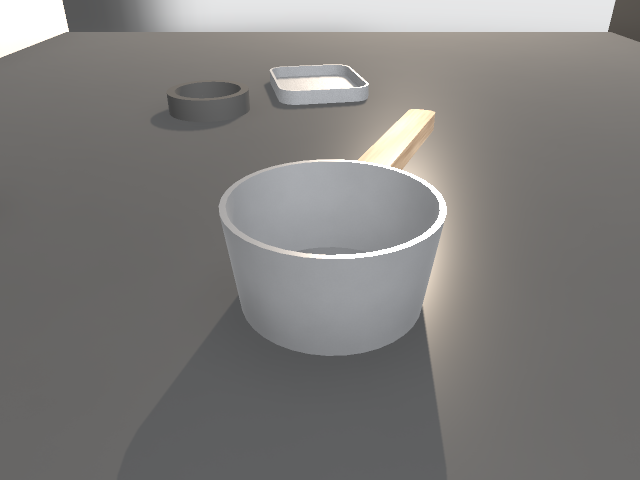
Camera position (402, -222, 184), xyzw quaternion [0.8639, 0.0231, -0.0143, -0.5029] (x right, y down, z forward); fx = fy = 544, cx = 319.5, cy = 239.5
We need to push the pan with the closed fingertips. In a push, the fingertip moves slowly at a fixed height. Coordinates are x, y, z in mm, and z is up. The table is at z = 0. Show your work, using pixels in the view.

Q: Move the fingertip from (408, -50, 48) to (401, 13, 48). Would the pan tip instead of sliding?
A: Center of mass: (338, 249)
Path: (358, 326) to (343, 245)
The push is 48 mm up, and the edge of the base is 42 mm past the center of mass.
Tipping takes table friction over about 0.9, and most tables have less.
Answer: No
